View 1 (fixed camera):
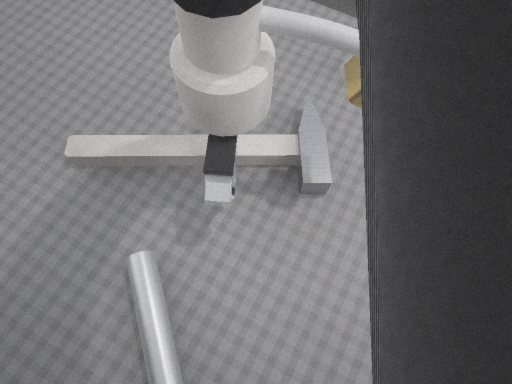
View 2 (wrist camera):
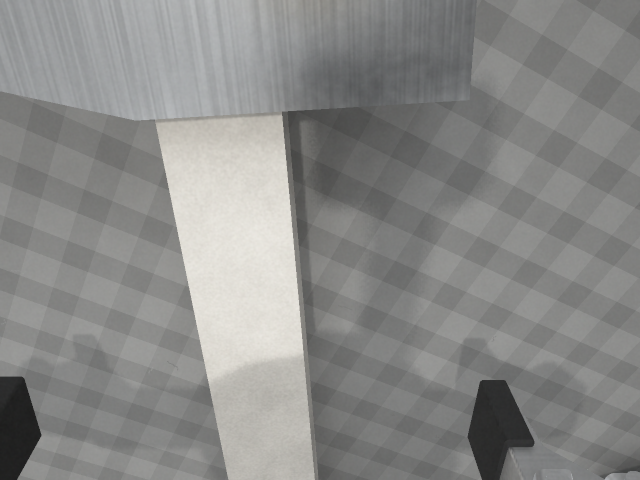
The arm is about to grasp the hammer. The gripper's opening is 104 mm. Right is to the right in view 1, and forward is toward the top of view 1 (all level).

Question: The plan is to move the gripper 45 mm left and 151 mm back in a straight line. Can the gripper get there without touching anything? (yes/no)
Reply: yes
